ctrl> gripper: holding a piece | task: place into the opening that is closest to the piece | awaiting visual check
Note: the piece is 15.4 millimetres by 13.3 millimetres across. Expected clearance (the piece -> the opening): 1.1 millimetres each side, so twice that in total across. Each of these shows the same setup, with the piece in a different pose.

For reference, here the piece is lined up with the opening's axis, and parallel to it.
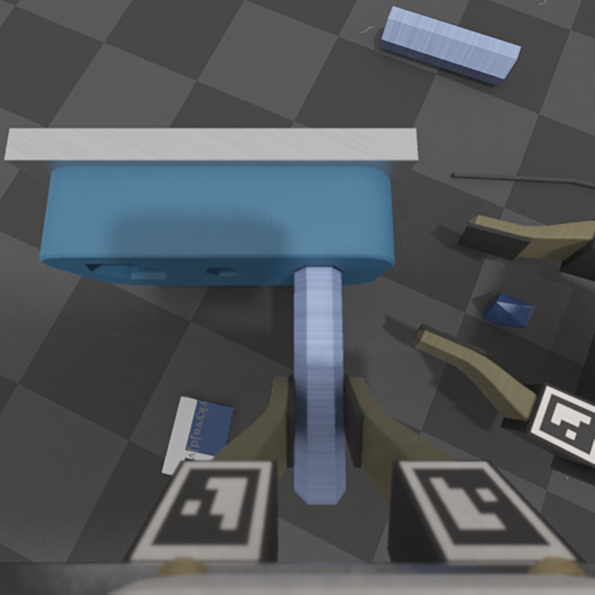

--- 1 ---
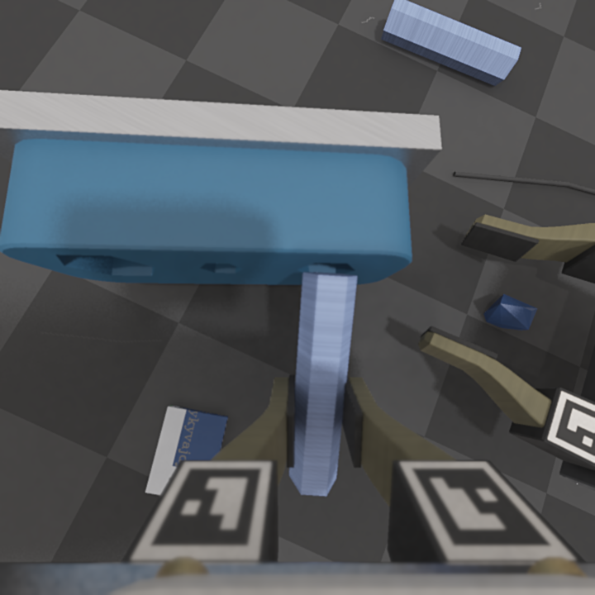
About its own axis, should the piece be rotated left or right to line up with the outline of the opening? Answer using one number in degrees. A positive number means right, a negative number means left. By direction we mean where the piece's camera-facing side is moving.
4.0

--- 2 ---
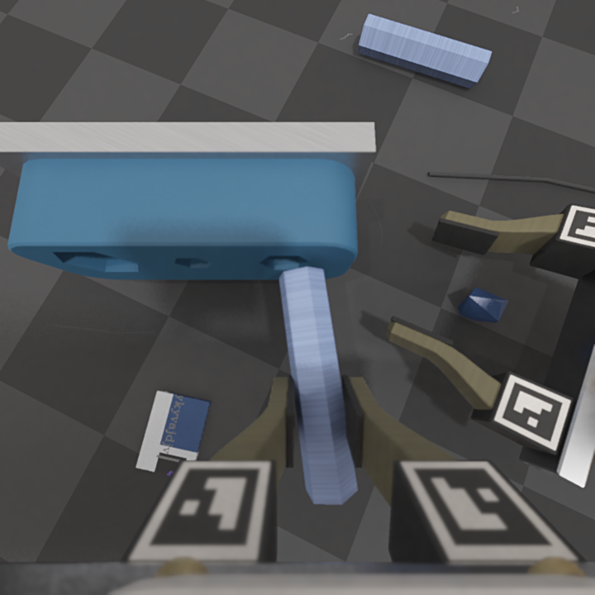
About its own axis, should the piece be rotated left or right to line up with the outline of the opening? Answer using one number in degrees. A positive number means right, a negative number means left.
15.3

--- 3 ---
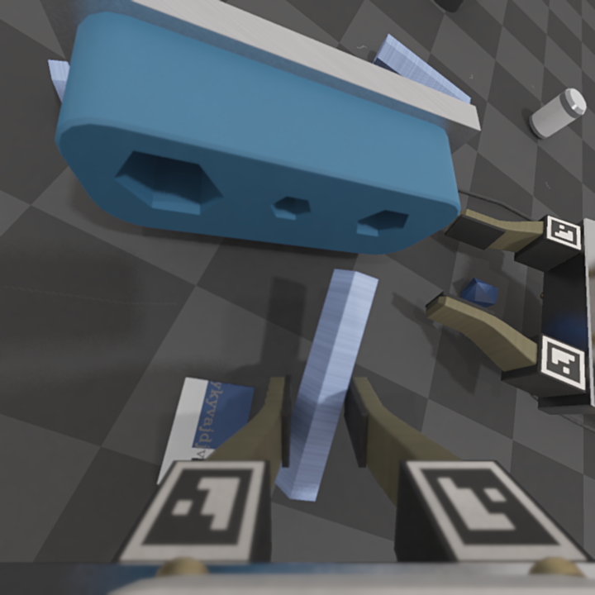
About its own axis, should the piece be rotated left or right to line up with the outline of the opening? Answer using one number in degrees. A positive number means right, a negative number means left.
2.6
